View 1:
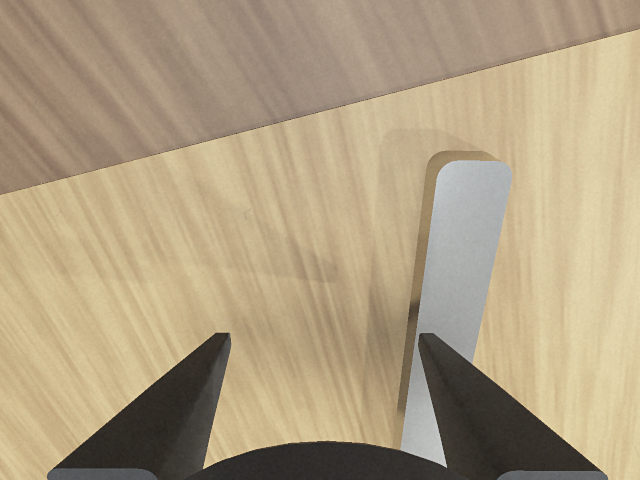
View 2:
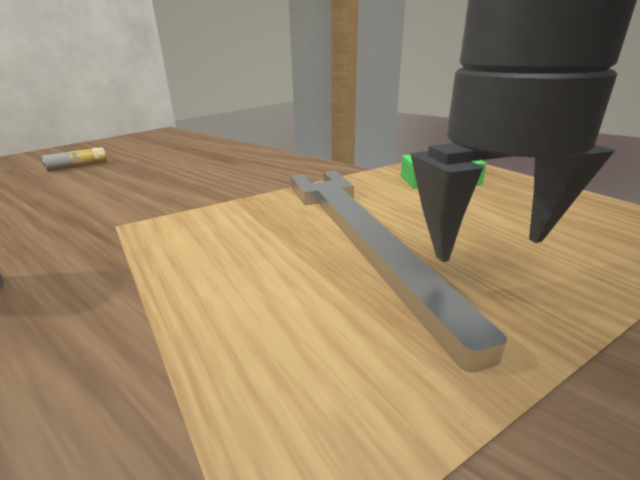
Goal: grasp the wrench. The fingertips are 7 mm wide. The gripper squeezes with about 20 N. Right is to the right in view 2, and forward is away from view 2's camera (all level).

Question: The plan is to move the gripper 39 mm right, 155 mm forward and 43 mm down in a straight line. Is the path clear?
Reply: No
